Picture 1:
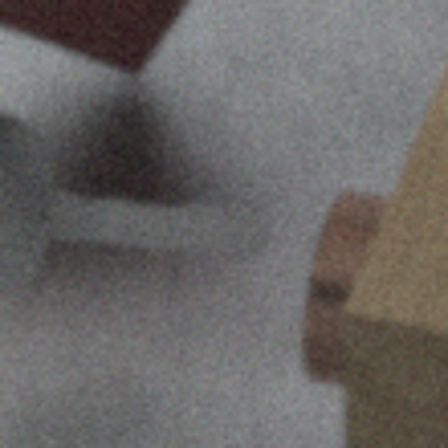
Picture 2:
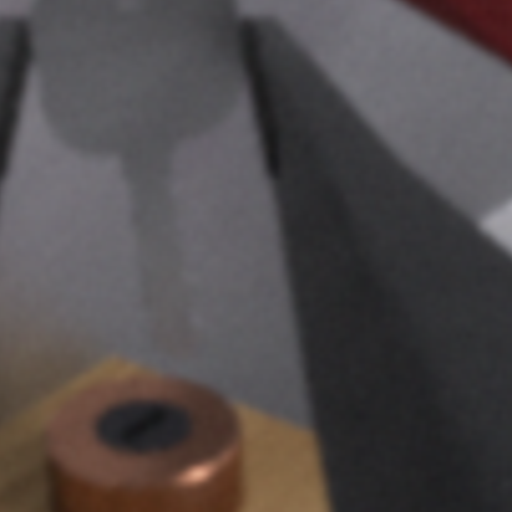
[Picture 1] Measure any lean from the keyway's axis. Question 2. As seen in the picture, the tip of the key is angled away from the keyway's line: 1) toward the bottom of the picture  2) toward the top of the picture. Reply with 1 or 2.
2
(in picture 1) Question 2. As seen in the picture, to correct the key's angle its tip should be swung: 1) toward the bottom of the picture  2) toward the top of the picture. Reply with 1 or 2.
1
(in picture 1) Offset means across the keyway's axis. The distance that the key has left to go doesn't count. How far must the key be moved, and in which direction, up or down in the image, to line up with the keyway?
6 mm down
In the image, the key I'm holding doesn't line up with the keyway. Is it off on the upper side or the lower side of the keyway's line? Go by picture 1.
upper
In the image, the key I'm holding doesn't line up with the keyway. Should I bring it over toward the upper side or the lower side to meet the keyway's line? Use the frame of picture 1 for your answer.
lower
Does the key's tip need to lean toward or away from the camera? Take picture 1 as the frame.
It needs to lean toward the camera.
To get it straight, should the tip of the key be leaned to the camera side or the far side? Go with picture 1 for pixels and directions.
Lean it 5.7° to the camera side.
